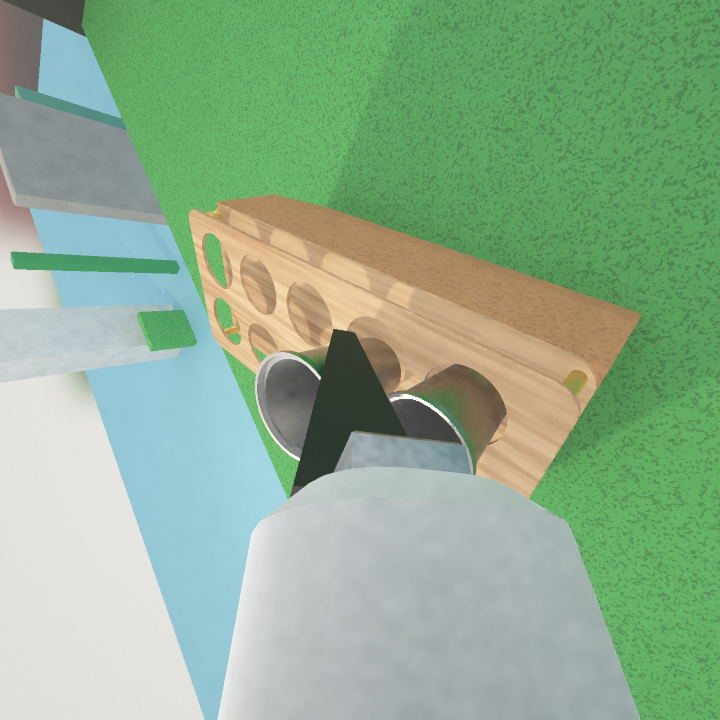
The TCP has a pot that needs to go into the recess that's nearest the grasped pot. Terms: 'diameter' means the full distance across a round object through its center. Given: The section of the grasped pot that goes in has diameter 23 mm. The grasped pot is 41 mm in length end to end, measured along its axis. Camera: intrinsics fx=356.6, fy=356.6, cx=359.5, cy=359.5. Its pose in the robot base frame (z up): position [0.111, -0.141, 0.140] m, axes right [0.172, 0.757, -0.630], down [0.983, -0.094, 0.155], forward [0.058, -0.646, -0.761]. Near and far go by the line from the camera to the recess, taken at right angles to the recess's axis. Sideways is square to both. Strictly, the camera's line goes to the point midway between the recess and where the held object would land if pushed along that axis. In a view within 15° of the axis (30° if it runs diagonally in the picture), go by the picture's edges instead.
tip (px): (374, 367)
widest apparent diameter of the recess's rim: 80 px
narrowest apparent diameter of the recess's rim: 52 px
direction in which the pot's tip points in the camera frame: [0.59, -0.28, 0.76]
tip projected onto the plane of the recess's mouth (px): (382, 362)
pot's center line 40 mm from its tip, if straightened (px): (288, 421)
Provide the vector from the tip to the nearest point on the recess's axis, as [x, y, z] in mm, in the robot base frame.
[-3.5, -3.1, 0.4]
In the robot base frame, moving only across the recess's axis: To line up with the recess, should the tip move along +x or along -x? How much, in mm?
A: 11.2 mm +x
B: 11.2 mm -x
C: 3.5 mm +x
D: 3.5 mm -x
D
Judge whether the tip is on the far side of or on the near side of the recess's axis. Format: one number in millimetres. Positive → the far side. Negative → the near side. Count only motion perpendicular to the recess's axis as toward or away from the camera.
-1.8
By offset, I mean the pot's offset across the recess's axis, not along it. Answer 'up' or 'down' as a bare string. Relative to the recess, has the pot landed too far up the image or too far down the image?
down
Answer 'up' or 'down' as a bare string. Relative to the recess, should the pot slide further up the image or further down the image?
up
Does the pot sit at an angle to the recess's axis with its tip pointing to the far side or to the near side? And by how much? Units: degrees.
far side, 11.0 degrees
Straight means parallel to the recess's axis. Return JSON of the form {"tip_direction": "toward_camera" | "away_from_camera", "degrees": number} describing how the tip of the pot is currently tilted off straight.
{"tip_direction": "away_from_camera", "degrees": 11.0}
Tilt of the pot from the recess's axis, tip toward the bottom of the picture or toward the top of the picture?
down
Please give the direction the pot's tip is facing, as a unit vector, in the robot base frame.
[-0.13, -0.01, -0.99]
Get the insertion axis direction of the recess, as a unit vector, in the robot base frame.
[-0.24, 0.15, -0.96]
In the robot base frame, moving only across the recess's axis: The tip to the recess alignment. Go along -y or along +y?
-y
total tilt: 11.4 degrees
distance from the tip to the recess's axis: 4.7 mm
